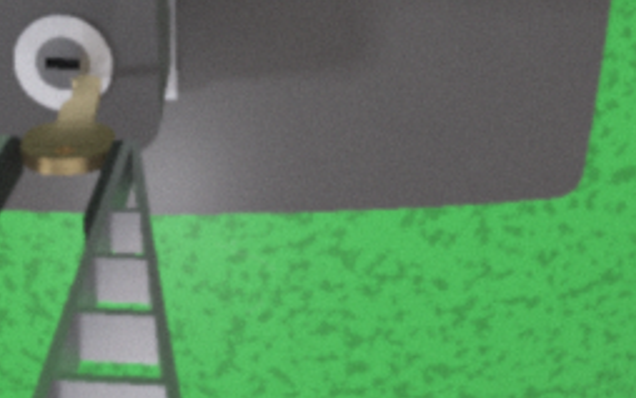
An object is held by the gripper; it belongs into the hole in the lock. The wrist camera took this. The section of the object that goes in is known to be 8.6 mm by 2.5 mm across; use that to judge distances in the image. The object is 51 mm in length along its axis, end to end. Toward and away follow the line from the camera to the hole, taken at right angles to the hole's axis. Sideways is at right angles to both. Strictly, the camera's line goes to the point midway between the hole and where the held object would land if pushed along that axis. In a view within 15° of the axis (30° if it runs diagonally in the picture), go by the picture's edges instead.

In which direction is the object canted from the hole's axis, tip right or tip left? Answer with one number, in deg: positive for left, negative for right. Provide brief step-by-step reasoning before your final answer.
Tip at (86, 79)
50 mm back along its center line: (64, 164)
If it were straight, that would be at (48, 164)
The difference has a component of 13.9 px right
At about 5.0 px/mm, that's 13.9 / 5.0 = 2.8 mm
Its tail end leans asin(2.8 / 50) = 3° that way, so its tip points left
=> 3
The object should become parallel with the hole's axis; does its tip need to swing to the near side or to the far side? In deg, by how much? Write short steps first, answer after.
If it were straight, the object would be seen about 22° from end-on
It's seen about 21° from end-on
Its tail end leans 22 - 21 = 1° to the near side, so its tip points to the far side
=> 1° to the near side
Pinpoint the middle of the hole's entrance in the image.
(62, 63)
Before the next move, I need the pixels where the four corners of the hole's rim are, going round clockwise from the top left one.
(44, 57), (79, 58), (80, 69), (45, 69)
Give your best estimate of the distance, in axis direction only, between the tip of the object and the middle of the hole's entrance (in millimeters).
2.5
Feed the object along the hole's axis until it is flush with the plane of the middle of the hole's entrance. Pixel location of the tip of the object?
(87, 76)
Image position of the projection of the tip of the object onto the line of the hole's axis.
(60, 66)
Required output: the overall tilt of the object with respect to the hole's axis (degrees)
4
